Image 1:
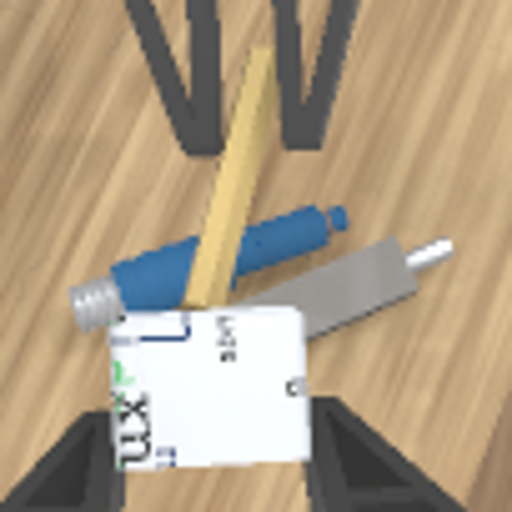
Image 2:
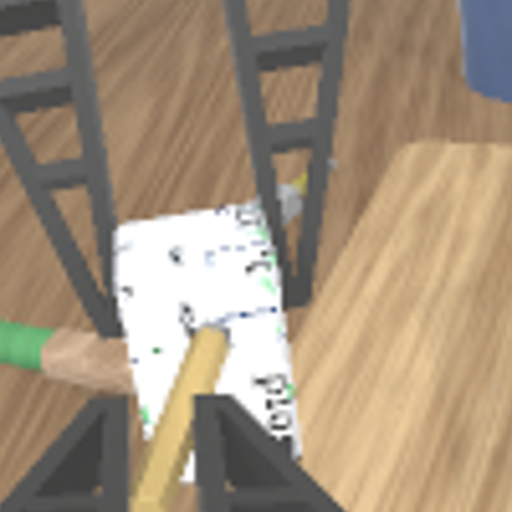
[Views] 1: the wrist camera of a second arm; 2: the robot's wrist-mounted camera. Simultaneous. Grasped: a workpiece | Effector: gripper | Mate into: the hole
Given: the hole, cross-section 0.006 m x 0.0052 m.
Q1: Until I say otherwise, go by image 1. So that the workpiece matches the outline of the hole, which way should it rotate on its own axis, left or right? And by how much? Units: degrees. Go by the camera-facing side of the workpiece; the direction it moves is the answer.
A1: Hard to tell from this view: probably between 22° left and 13° right. A closer look or another angle would help.

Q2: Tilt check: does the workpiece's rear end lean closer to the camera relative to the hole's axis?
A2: no

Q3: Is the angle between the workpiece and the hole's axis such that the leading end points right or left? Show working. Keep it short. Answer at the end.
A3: Leading end at (200, 311)
30 mm back along its center line: (263, 70)
If it were straight, that would be at (187, 56)
The difference has a component of 76.5 px right
At about 8.43 px/mm, that's 76.5 / 8.43 = 9.1 mm
Its rear end leans asin(9.1 / 30) = 18° that way, so its leading end points left
=> left
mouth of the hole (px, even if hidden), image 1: (201, 317)
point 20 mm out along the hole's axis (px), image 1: (191, 145)
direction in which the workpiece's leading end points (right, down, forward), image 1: [-0.25, 0.95, -0.20]
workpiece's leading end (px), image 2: (210, 341)
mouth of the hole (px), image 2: (210, 339)
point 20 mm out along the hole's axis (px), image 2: (222, 425)
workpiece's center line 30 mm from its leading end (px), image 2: (149, 499)
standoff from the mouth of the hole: 0.8 mm
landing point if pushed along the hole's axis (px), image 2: (210, 339)
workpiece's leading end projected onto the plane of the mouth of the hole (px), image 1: (201, 317)
